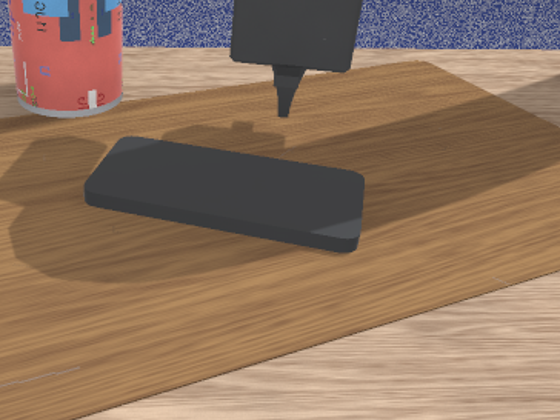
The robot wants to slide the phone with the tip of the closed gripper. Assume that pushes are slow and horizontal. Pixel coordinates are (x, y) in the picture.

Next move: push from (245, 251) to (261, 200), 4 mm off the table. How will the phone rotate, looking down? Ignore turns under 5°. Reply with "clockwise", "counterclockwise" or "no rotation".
counterclockwise
